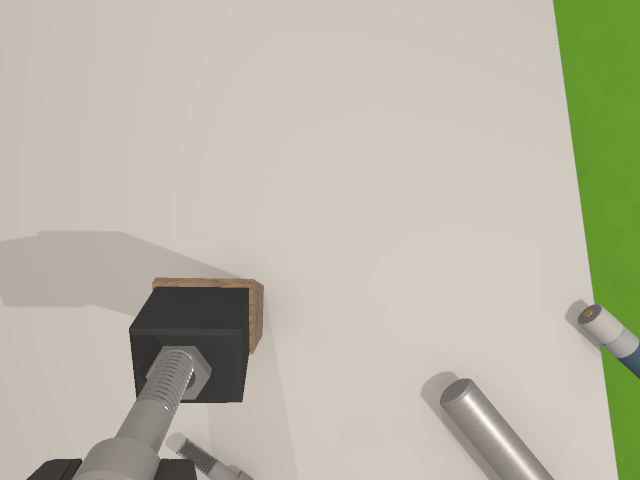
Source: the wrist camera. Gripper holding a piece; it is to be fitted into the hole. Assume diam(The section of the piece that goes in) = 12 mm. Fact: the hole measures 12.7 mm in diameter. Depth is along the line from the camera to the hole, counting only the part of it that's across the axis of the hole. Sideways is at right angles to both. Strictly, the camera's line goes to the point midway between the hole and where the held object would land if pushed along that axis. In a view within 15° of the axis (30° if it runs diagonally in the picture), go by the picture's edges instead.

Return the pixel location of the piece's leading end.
(177, 363)

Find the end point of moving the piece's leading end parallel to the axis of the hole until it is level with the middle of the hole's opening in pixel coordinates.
(184, 345)

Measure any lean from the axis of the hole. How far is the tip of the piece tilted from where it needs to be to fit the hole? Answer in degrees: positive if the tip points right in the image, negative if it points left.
+3.6°

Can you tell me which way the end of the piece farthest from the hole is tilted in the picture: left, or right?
Left

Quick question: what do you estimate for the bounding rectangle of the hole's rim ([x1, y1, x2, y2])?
[160, 362, 195, 391]

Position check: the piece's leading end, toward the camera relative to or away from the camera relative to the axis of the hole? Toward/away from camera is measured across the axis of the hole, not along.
Toward

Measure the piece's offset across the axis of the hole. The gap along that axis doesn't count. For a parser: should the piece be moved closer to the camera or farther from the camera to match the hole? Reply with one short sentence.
It should be moved farther from the camera.

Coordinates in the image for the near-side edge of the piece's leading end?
(182, 349)

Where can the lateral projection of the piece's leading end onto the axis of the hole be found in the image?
(170, 397)

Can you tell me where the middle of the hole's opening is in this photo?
(177, 377)

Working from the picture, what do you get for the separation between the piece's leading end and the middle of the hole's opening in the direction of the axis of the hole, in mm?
10.9

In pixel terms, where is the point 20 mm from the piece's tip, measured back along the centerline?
(157, 404)

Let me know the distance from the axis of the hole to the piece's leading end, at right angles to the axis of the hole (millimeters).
13.8
